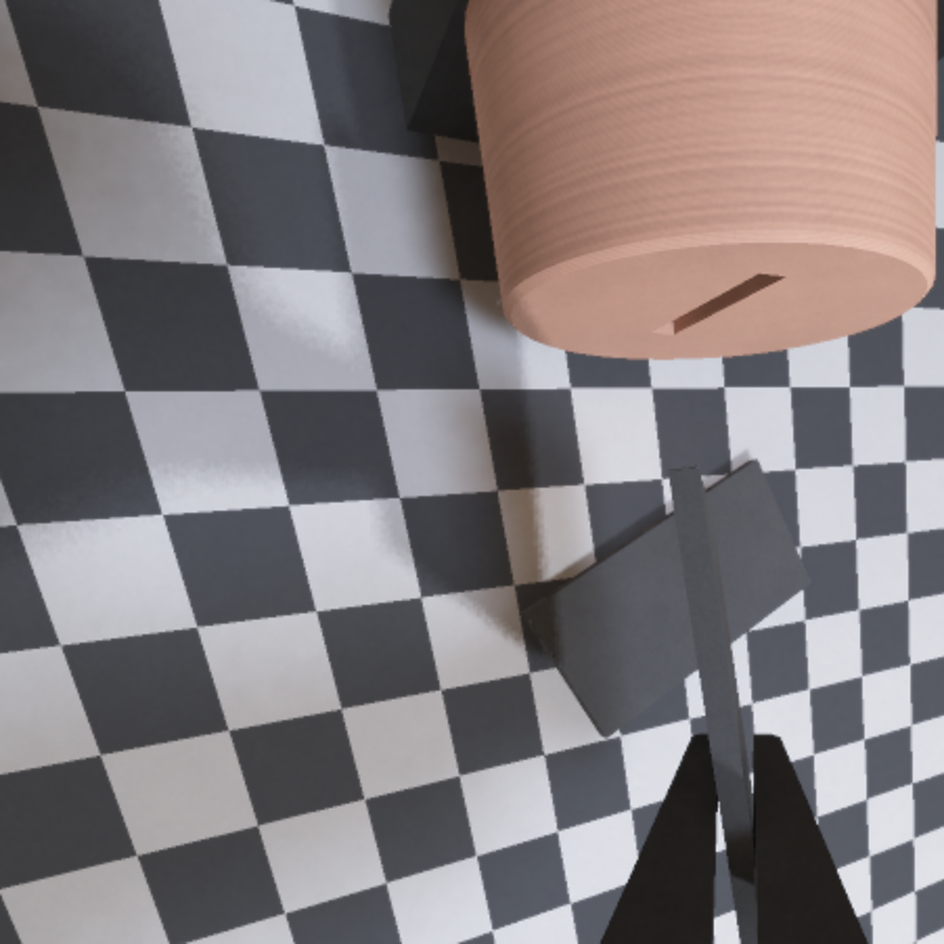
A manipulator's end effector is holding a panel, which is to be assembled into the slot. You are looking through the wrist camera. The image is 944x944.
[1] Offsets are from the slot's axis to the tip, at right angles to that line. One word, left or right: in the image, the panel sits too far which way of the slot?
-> left
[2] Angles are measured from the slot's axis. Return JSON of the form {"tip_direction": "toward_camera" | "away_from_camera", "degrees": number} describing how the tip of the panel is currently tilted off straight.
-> {"tip_direction": "away_from_camera", "degrees": 8}
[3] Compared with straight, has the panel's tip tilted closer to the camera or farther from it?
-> Farther from the camera.
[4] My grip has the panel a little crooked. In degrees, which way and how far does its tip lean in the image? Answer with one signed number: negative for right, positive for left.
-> 4°
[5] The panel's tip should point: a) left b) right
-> b
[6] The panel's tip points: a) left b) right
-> a
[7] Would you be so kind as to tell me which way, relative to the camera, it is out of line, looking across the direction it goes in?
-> Toward the camera
